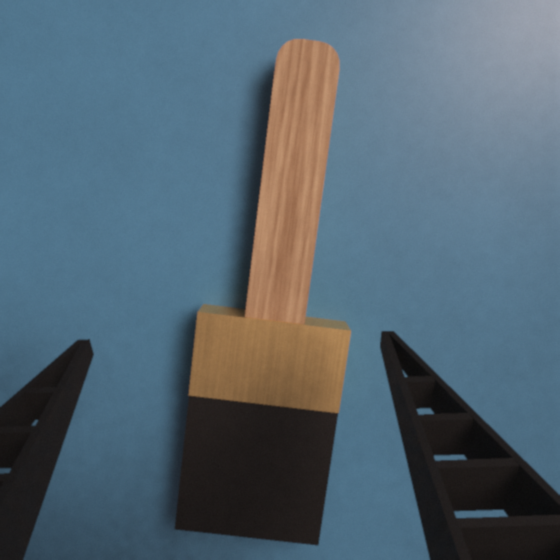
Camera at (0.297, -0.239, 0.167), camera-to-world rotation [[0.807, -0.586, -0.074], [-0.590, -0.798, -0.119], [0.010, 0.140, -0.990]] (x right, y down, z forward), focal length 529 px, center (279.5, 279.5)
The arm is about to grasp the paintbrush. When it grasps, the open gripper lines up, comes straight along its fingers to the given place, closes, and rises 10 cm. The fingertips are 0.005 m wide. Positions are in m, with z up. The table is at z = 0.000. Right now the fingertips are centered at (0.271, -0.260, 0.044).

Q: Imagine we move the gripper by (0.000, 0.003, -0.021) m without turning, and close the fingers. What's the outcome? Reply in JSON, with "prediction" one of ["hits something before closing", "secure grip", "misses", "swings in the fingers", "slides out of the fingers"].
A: {"prediction": "misses"}
